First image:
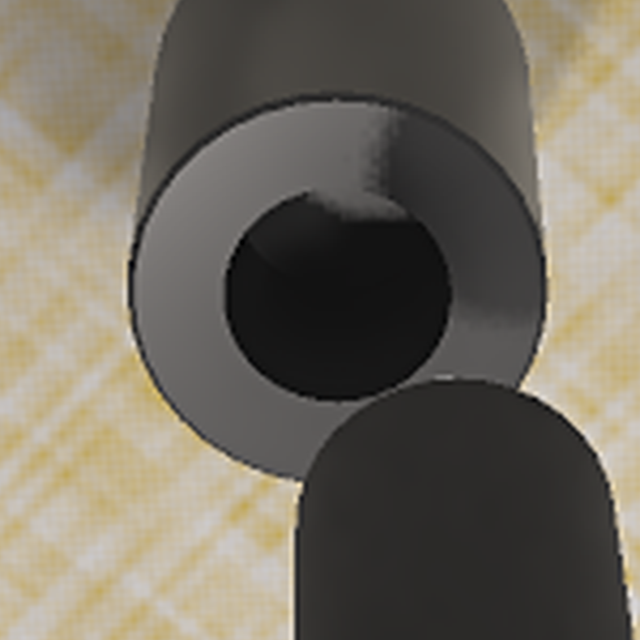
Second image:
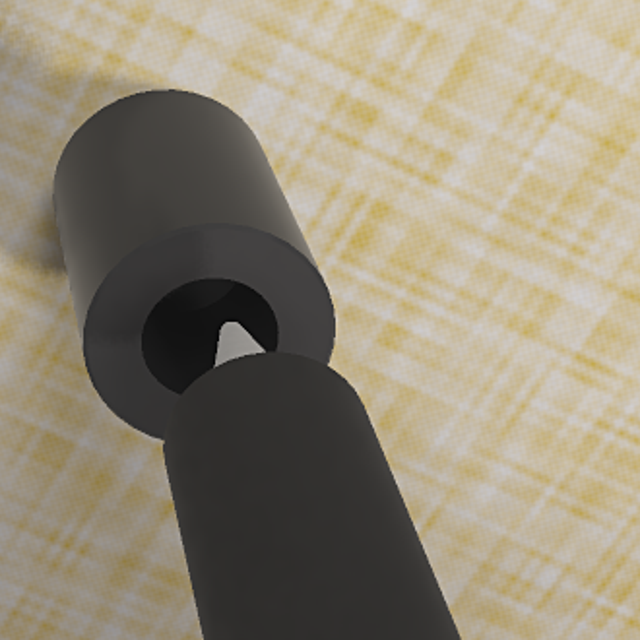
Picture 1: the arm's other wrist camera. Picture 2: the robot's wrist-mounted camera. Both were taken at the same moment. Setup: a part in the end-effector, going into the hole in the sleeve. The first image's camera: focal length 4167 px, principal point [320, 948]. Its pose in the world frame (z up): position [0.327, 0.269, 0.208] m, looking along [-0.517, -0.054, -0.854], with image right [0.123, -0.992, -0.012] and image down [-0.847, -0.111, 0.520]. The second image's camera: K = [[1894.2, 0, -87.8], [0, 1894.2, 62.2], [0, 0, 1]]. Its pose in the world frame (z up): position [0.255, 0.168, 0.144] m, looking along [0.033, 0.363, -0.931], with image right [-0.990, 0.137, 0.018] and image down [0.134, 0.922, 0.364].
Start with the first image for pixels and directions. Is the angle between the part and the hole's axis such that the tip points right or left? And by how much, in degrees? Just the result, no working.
1° left

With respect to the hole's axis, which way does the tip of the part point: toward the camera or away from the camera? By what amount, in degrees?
1° away

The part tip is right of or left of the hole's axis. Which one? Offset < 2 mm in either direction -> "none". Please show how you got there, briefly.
Tip at [446, 391], hole at [337, 296]
Gap along the axis ≈ 9.4 mm
Pushed straight in, it lands at [443, 323]
Its miss has a component of 106.1 px right
Scale that way ≈ 17.93 px/mm
Offset = 106.1 / 17.93 = 5.9 mm
So: right

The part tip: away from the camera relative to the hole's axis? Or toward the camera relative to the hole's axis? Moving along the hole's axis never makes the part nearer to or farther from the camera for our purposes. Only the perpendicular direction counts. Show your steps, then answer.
The first image: tip at [446, 391], hole at [337, 296]
The second image: tip at [231, 331], hole at [209, 339]
Let g be the gap along the axis, d the offset away from the first image's camera, and s the offset to the right in the first image
s ≈ 5.9 mm
In the first image it looks 4.9 mm out along the axis: 0.38 g + 0.92 d - 0.03 s = 4.9
In the second image it looks -0.1 mm out along the axis: 0.52 g + 0.05 d - 0.85 s = -0.1
Solving: g = 9.3 mm, d = 1.7 mm
So: away

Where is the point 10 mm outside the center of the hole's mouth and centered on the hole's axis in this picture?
[336, 368]

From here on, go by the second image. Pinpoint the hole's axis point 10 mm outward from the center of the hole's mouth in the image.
[228, 396]

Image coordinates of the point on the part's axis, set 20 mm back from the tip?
[271, 458]

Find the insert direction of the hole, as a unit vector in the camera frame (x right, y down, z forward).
[-0.02, -0.36, 0.93]

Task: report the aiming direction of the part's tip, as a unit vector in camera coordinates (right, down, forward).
[0.00, -0.36, 0.93]

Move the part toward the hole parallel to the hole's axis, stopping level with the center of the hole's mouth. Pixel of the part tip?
[213, 280]

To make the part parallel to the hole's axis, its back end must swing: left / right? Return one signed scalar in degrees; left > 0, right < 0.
-1

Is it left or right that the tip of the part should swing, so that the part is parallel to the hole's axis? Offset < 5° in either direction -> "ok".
ok
